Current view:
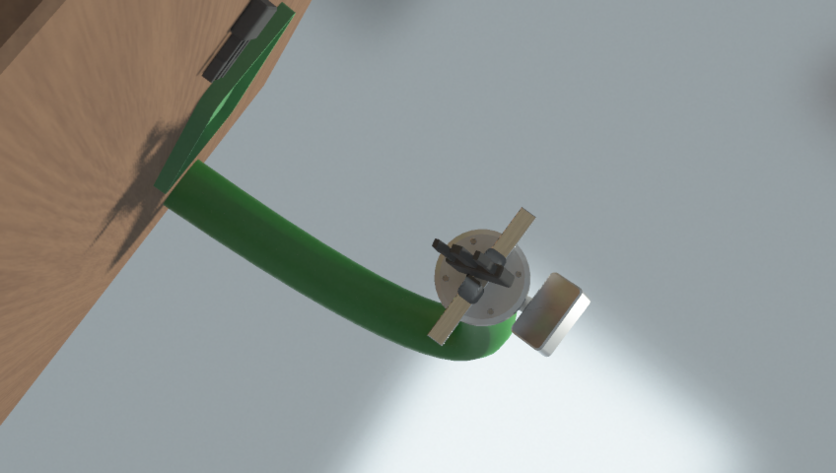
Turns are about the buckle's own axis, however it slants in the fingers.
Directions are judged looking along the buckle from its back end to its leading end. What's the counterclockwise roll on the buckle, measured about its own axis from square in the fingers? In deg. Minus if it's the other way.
-16
